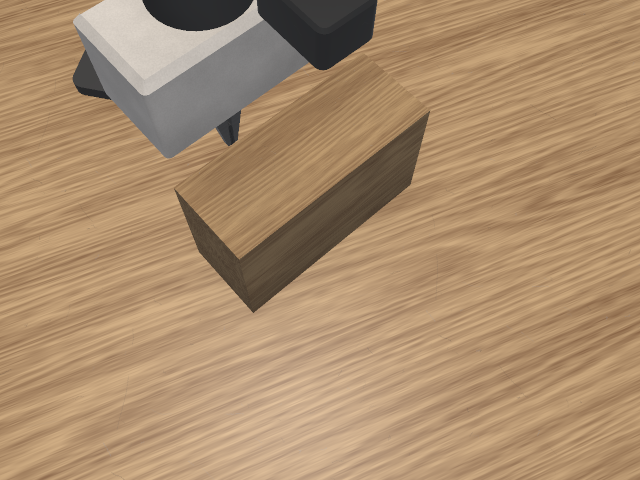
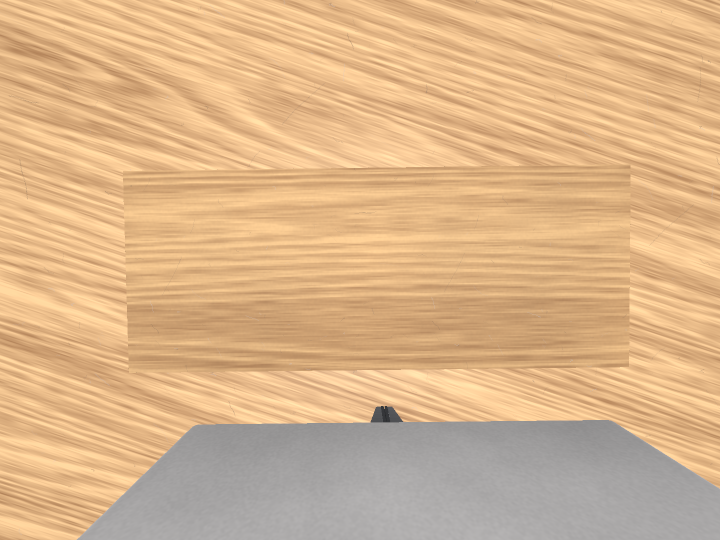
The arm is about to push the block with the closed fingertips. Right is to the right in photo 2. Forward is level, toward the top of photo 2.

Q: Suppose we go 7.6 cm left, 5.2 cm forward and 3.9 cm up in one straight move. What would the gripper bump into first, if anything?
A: The block
